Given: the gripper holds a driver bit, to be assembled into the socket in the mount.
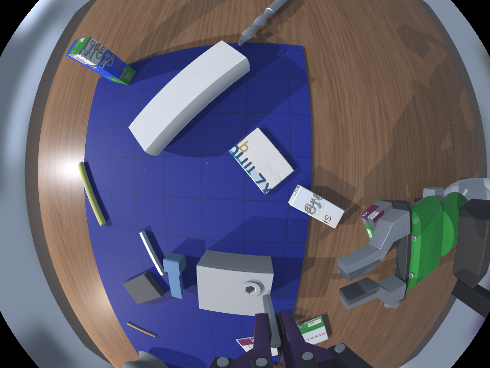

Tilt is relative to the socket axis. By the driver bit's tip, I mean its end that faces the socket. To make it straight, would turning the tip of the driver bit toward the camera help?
Yes
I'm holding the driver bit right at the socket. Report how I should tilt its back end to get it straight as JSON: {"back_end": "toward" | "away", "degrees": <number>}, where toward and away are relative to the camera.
{"back_end": "away", "degrees": 3.1}
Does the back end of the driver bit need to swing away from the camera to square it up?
Yes
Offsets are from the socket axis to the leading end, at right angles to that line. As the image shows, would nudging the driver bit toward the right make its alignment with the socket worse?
Yes
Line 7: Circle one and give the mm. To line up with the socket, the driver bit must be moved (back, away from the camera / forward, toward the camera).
Forward, toward the camera, 7 mm
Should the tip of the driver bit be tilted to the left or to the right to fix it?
The tip should be tilted to the right.
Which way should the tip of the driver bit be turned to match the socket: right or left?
Right
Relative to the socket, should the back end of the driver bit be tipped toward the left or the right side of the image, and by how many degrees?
Toward the left side, 3.7 degrees
